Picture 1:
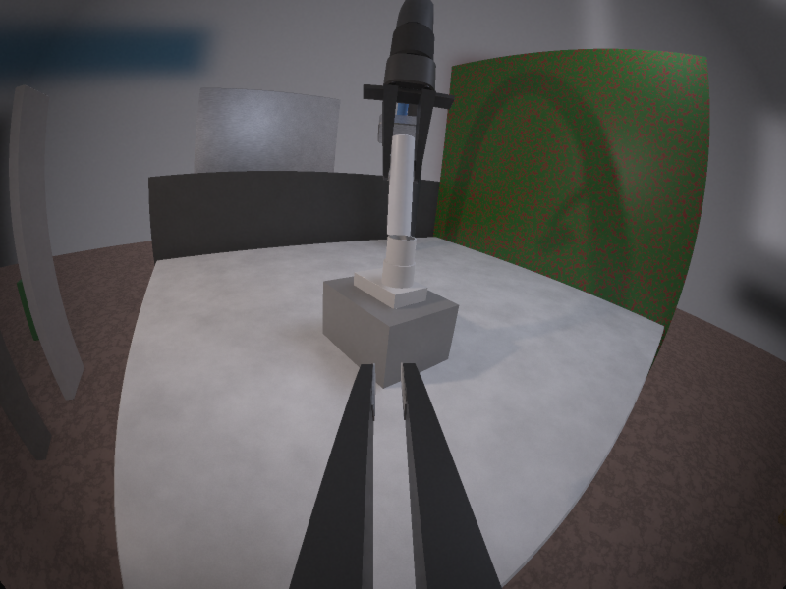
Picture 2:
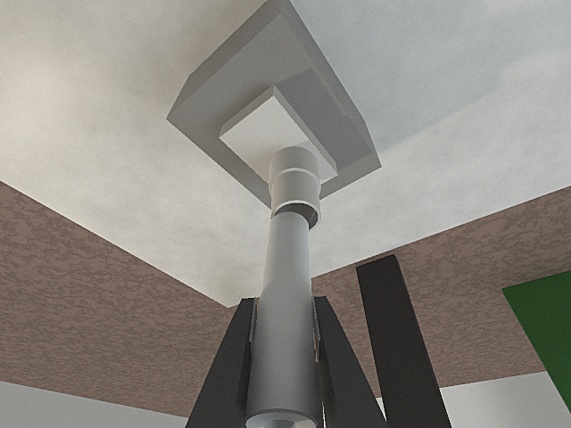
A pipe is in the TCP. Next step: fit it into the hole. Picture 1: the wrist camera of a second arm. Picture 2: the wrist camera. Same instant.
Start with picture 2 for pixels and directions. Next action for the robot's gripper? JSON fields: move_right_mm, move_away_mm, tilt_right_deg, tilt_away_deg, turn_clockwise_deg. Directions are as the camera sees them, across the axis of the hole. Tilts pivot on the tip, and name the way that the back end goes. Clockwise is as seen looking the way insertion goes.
{"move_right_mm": 4.2, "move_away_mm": -4.0, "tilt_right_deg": 2, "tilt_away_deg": 10, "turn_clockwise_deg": 0}

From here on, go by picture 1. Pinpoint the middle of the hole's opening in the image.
(402, 237)

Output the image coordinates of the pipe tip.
(398, 234)

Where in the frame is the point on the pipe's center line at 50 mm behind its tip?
(401, 182)

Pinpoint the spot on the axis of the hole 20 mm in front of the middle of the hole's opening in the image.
(404, 216)

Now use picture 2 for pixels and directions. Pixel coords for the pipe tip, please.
(288, 227)

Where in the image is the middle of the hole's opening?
(296, 218)

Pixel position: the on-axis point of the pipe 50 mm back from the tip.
(285, 302)

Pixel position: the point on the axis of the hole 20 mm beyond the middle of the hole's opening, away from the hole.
(297, 247)

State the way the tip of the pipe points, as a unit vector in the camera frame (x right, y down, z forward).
[0.02, -0.60, 0.80]

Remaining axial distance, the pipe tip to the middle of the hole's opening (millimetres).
3.0 mm

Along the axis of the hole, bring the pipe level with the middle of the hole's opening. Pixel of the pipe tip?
(288, 223)

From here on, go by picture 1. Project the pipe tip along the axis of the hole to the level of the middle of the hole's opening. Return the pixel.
(398, 237)

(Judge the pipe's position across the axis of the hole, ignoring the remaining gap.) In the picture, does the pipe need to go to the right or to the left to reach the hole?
It needs to go to the right.
